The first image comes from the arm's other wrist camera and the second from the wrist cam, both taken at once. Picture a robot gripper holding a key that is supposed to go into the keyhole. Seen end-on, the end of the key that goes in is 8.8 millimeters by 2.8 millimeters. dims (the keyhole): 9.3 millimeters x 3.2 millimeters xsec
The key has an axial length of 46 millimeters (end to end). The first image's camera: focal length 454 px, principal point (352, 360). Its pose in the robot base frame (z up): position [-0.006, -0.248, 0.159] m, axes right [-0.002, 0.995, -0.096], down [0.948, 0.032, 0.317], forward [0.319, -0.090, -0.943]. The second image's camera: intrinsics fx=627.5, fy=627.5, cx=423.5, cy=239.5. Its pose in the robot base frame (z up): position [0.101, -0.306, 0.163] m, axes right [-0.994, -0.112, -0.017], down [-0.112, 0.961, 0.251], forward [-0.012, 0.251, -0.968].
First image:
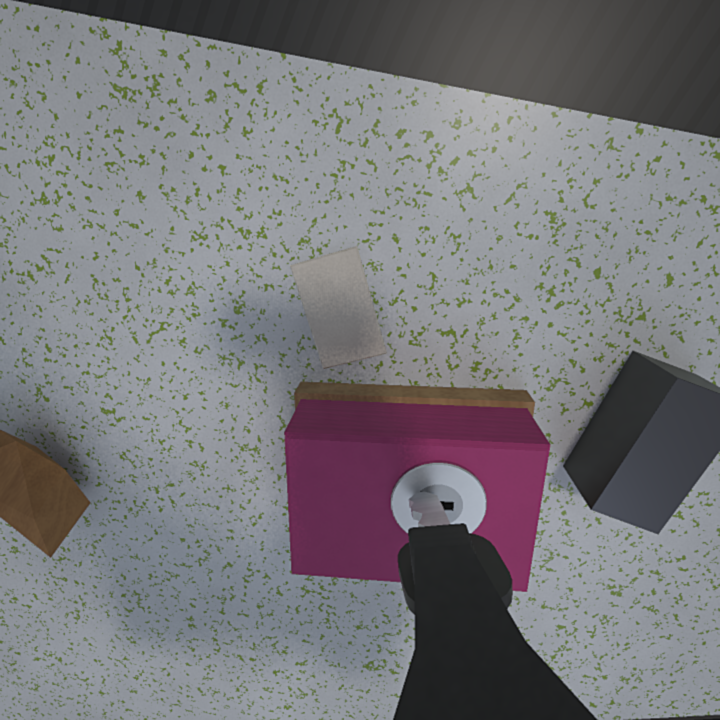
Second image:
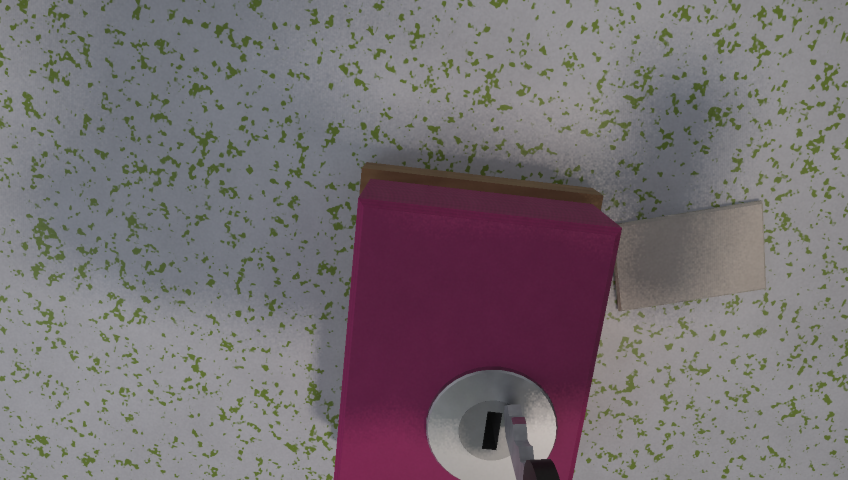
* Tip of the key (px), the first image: (420, 496)
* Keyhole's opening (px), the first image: (438, 505)
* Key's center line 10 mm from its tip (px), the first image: (428, 514)
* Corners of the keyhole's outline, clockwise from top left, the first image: (423, 499), (454, 501), (453, 510), (422, 508)
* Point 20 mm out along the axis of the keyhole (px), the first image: (444, 552)
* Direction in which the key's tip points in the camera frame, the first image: [-0.07, -0.23, 0.97]
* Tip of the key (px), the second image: (510, 410)
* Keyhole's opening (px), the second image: (492, 430)
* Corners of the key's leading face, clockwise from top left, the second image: (504, 406), (517, 405), (516, 415), (503, 416)
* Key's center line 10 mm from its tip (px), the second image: (519, 443)
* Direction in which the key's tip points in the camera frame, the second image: [-0.05, -0.41, 0.91]
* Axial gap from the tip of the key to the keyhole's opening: 0.5 mm
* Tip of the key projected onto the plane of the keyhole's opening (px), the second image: (510, 409)
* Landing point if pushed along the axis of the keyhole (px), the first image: (420, 495)

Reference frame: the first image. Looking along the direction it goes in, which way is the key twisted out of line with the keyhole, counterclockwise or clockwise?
It's twisted 7.0° counterclockwise out of line.

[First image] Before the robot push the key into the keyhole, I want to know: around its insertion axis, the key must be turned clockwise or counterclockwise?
Clockwise

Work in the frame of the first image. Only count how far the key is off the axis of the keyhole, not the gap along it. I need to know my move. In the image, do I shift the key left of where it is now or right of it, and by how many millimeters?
Right of it, 5.0 mm

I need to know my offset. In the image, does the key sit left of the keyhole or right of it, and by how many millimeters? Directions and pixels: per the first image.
Left of it, 5.0 mm

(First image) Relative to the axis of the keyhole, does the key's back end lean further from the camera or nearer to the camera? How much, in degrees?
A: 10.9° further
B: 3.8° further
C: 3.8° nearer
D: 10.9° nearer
C

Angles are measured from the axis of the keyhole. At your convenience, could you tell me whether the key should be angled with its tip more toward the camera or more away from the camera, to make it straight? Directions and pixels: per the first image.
Toward

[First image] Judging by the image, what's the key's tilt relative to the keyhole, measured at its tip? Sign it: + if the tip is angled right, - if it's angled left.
-10.0°

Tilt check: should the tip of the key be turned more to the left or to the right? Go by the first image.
right

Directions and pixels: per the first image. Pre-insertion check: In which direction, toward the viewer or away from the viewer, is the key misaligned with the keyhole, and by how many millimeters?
Toward the viewer, 4.0 mm

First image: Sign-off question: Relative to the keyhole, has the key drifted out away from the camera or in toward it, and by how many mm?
In toward the camera, 4.0 mm
